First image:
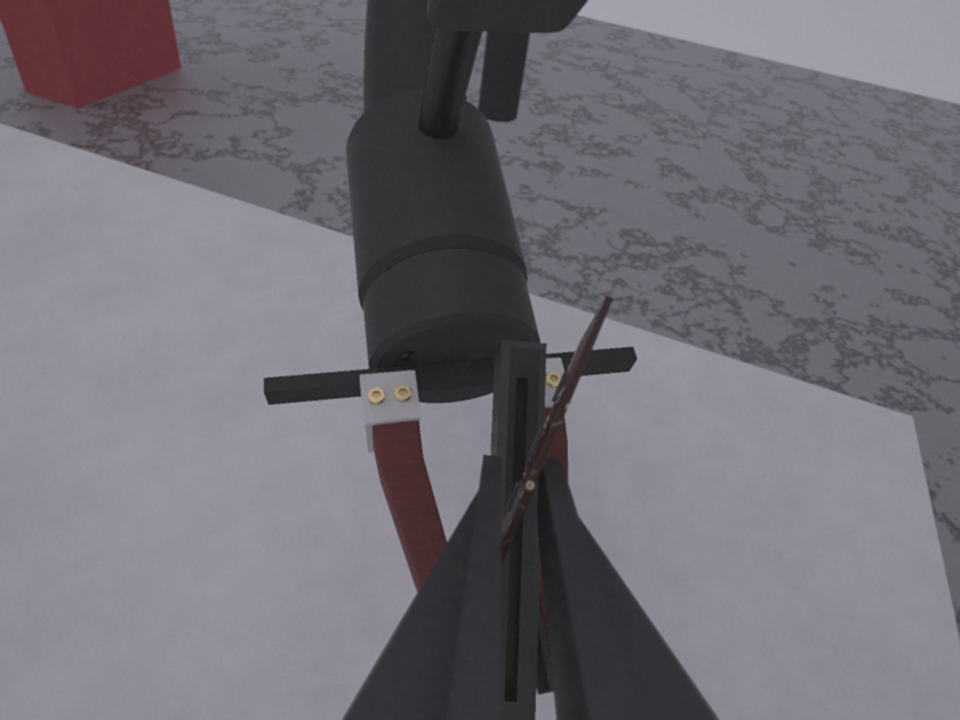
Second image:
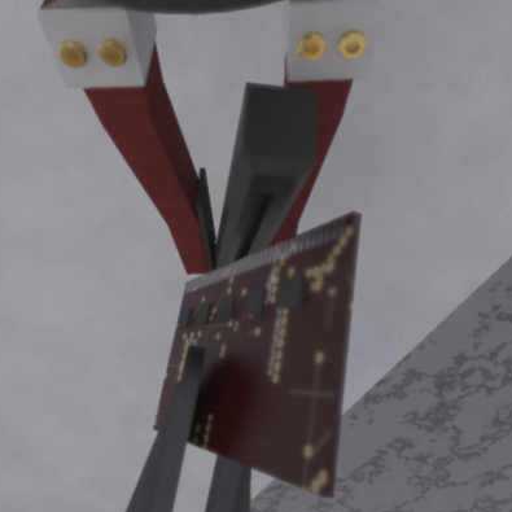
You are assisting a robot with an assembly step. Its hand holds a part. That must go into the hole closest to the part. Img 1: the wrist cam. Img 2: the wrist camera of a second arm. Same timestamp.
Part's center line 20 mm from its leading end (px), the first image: (525, 484)
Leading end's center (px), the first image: (522, 485)
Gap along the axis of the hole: 4.7 mm
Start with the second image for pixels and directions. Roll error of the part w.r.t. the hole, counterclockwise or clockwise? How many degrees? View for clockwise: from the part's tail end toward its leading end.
21 degrees clockwise
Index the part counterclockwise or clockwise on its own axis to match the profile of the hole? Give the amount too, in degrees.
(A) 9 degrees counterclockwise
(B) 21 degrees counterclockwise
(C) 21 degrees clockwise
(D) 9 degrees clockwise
B
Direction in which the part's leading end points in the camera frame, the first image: [0.02, 0.20, 0.98]
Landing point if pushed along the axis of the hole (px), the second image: (248, 238)
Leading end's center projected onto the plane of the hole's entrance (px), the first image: (518, 485)
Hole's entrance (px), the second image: (242, 252)
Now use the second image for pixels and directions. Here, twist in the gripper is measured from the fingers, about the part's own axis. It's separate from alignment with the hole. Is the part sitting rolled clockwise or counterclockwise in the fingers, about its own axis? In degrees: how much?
21 degrees clockwise
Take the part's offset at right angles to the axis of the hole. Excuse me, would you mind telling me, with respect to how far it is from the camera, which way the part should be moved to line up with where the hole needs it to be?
Farther from the camera
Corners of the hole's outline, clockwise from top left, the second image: (257, 193), (274, 195), (235, 283), (226, 282)
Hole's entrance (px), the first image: (516, 532)
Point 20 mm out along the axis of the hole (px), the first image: (531, 541)
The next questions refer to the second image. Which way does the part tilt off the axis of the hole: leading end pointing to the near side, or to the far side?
Far side
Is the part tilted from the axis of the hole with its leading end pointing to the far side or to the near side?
Far side
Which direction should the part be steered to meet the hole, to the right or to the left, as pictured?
It should be steered to the left.
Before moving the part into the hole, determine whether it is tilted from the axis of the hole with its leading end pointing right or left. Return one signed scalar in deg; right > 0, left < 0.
7
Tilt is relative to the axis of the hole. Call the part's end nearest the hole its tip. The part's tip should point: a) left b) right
a
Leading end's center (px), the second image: (247, 257)
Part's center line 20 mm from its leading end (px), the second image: (232, 341)
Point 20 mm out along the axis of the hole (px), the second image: (239, 327)
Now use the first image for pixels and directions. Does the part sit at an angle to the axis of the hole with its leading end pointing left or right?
Right
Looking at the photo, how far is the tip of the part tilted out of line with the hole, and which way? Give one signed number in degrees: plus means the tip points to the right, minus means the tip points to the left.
7°
